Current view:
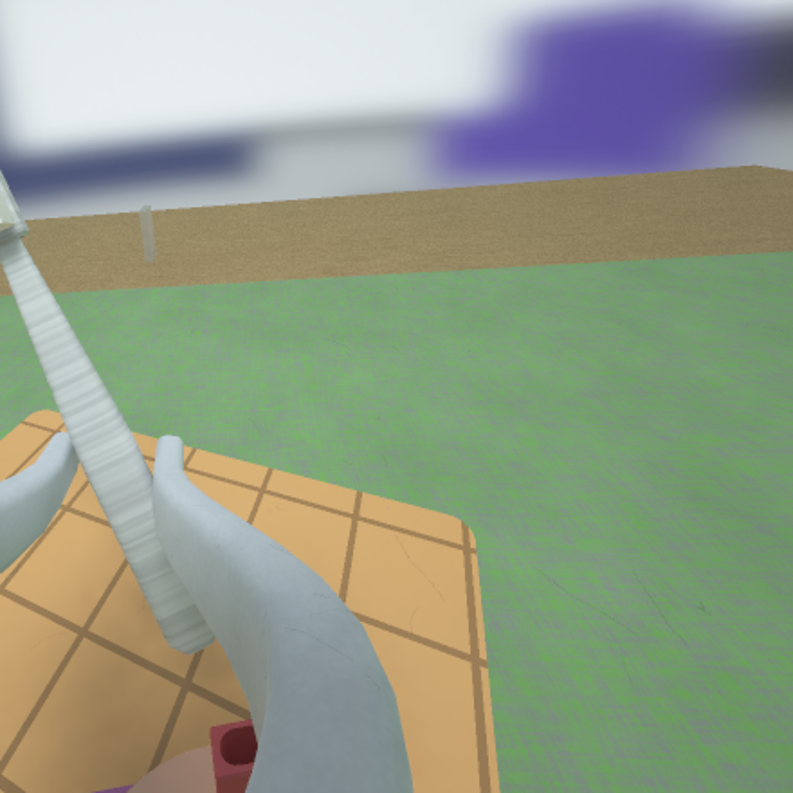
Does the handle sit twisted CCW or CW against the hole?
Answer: It sits twisted 3° CW.
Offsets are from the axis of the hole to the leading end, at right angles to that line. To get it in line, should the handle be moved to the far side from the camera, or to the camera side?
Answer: To the camera side, 13.2 mm.
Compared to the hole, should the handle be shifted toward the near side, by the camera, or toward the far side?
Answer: Toward the near side, 13.2 mm.
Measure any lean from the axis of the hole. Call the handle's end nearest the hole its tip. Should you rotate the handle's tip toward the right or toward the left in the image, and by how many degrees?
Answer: Toward the left, 18°
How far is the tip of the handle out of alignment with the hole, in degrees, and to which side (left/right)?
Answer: 18 degrees, right
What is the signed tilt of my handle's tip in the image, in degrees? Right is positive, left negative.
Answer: 18°
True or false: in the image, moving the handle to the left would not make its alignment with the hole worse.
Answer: False
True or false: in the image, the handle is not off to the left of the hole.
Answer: False
